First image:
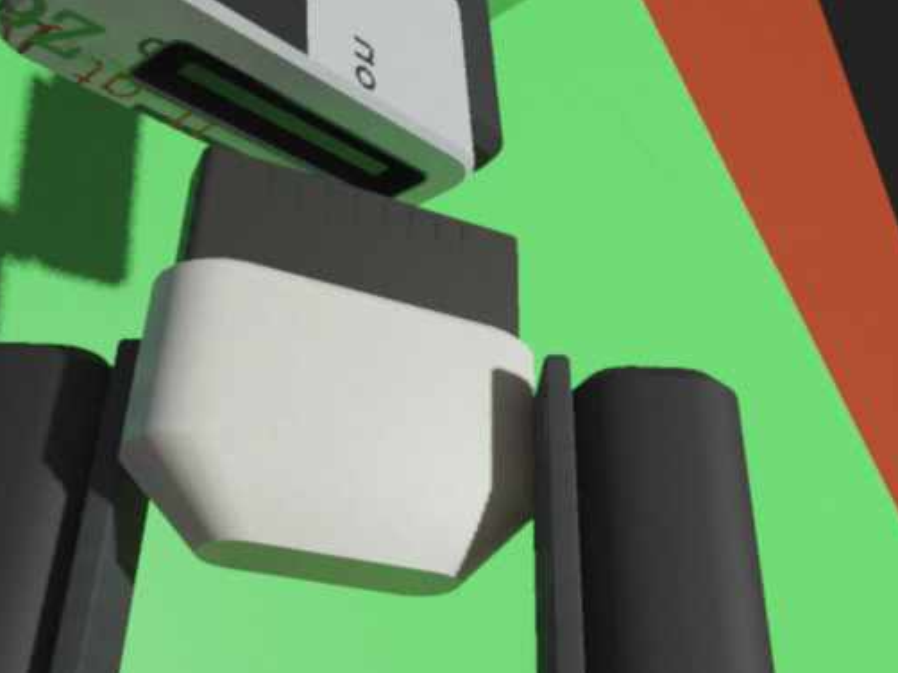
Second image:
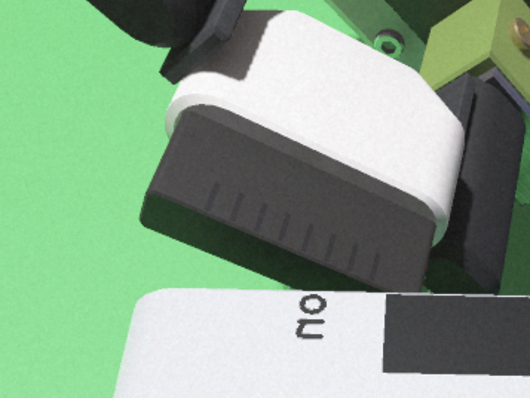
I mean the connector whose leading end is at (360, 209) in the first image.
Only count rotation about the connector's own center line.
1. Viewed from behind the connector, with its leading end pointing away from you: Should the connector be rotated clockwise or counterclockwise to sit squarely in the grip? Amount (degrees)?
23 degrees counterclockwise
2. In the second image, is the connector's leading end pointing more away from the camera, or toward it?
Toward
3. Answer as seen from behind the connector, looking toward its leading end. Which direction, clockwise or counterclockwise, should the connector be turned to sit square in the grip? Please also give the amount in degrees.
23 degrees counterclockwise
